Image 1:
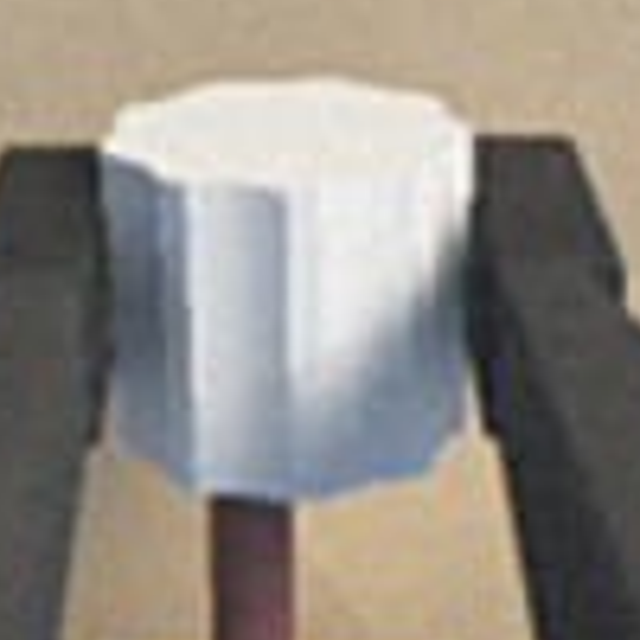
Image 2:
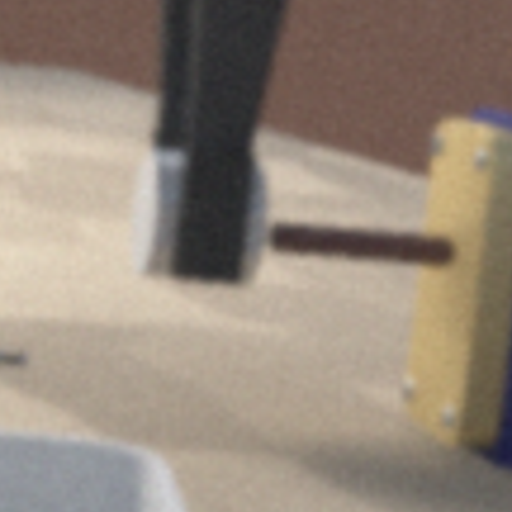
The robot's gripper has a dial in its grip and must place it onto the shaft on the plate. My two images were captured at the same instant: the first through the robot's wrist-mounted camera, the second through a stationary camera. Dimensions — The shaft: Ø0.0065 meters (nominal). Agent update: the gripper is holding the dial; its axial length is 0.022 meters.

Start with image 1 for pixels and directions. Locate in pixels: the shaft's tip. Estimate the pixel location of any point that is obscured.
(249, 452)
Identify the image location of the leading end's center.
(290, 426)
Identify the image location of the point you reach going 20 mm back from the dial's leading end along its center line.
(285, 163)
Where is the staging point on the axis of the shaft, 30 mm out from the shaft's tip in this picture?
(244, 58)
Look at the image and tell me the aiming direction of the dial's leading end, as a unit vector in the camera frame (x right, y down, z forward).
[0.01, 0.94, 0.35]
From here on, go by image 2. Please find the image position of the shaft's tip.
(270, 236)
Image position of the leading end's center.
(253, 223)
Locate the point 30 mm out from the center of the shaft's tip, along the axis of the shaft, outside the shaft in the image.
(122, 223)
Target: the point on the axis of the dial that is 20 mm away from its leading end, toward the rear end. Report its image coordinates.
(156, 214)
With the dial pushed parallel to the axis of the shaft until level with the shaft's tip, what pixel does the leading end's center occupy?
(268, 225)
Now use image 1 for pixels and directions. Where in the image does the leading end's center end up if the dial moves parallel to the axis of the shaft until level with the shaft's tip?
(290, 463)
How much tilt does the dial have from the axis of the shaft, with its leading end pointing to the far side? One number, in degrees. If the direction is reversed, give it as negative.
0
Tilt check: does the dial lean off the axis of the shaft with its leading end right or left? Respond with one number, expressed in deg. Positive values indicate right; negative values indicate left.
+1
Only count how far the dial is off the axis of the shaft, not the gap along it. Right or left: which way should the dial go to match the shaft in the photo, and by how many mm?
Left, 3 mm
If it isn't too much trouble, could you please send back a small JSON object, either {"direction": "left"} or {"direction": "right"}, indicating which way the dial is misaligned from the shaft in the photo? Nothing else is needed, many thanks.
{"direction": "right"}
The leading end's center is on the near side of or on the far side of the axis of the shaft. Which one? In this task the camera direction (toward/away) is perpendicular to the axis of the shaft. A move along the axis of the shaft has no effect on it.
near side
